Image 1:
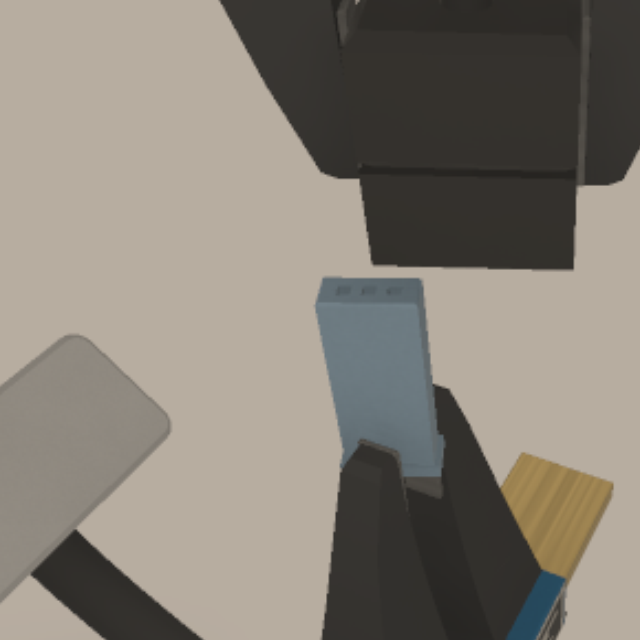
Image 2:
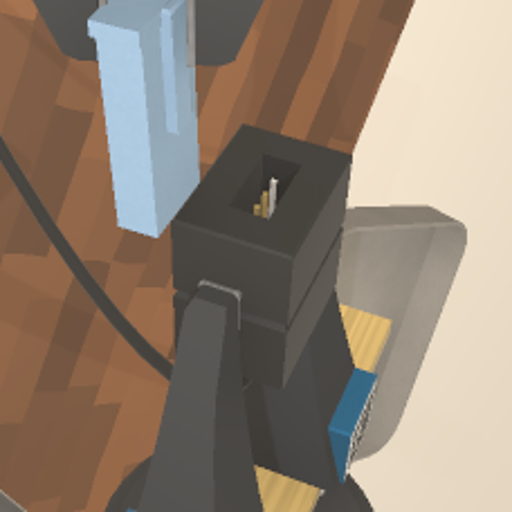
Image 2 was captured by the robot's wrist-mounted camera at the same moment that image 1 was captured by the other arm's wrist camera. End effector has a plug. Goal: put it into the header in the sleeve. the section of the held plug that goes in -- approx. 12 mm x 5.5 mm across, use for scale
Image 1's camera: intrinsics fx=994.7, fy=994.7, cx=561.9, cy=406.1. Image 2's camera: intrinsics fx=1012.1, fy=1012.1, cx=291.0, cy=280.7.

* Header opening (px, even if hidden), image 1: [478, 227]
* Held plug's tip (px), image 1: [369, 290]
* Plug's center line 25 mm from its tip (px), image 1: [390, 437]
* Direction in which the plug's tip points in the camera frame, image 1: [0.02, -0.72, -0.70]
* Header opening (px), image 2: [266, 185]
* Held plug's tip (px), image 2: [160, 205]
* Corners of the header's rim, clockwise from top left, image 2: [263, 153], [301, 165], [268, 218], [228, 206]
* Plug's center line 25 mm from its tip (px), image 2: [146, 33]
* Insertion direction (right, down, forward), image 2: [-0.06, 0.70, 0.71]
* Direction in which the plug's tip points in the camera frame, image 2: [-0.03, 0.71, 0.70]
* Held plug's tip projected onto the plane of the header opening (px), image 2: [160, 219]
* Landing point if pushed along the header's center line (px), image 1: [366, 274]
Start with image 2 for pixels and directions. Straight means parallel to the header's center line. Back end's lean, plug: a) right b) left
b
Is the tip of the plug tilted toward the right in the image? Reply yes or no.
yes
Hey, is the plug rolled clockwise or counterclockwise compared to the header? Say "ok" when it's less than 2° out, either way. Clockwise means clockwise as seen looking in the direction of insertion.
ok
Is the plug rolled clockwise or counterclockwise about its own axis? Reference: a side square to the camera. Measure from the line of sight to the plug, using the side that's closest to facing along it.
Clockwise
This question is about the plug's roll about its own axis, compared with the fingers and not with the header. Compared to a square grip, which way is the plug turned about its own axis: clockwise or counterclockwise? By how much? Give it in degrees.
Clockwise, 23°
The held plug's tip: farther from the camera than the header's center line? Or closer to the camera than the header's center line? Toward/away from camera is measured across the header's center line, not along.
Closer
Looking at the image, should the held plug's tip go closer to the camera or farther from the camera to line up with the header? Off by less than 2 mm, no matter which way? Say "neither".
Farther
